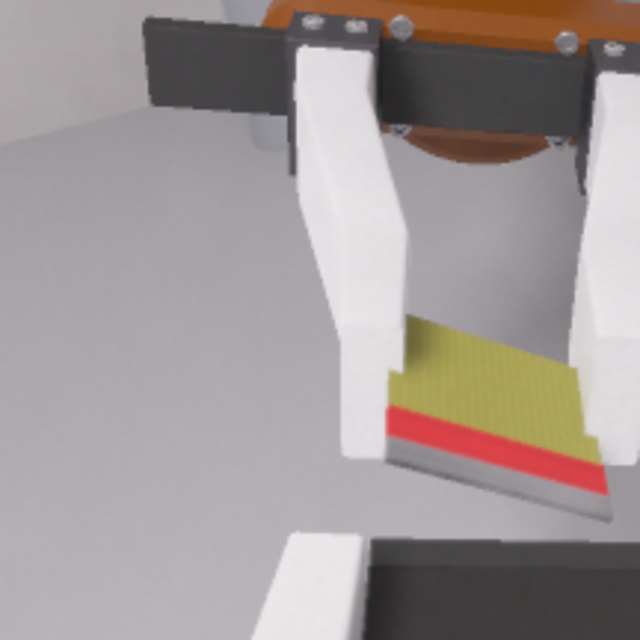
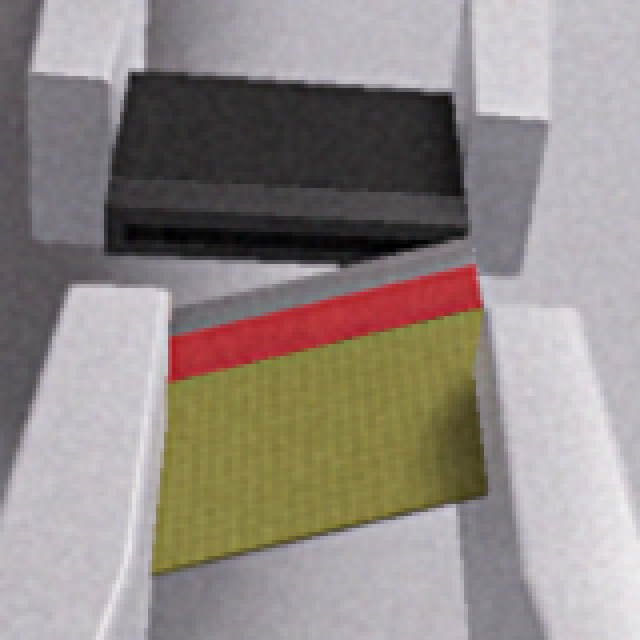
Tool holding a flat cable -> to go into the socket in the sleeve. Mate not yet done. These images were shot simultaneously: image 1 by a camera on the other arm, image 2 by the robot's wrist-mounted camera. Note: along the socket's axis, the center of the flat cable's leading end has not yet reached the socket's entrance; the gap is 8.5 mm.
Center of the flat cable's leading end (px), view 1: (502, 491)
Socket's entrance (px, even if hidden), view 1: (522, 557)
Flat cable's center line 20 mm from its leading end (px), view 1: (494, 390)
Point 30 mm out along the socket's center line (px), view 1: (512, 410)
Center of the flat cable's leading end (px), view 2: (313, 279)
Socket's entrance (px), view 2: (288, 243)
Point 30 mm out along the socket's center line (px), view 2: (282, 479)
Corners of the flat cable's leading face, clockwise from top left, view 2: (156, 312), (466, 238), (469, 246), (159, 320)
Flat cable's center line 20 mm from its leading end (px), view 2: (320, 430)
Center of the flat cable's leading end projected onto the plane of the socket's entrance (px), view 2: (313, 220)
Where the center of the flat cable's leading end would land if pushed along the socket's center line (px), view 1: (505, 538)

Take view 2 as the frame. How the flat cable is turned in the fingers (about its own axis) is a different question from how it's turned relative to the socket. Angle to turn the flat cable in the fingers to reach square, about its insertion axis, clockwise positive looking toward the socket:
+19.2°

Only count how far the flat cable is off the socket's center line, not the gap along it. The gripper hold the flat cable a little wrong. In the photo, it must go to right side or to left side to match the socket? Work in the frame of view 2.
Left side

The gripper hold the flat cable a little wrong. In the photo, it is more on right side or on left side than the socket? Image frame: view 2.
Right side

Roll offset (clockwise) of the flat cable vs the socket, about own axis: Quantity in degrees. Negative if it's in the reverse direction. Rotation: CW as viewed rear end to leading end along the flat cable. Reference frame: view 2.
-19.2

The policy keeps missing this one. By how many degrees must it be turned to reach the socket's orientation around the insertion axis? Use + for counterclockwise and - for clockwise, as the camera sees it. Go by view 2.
-19.2°

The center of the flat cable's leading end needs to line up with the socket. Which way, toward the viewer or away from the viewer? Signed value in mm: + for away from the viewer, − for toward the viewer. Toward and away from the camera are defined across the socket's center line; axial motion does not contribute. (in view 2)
2.8

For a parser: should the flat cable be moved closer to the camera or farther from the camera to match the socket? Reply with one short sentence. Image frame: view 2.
It should be moved farther from the camera.

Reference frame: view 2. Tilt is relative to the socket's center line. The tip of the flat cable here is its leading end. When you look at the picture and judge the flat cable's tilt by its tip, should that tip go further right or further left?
The tip should go further right.

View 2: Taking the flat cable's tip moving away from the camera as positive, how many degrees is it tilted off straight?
3.4°

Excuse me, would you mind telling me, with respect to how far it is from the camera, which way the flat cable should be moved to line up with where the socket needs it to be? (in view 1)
Farther from the camera

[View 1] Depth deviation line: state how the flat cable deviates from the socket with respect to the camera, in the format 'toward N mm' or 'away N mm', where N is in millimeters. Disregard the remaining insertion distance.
toward 3.1 mm

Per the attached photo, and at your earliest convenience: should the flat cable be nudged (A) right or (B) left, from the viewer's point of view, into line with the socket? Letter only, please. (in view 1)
A

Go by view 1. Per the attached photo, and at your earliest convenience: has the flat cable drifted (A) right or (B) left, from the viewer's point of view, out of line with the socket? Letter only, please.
B
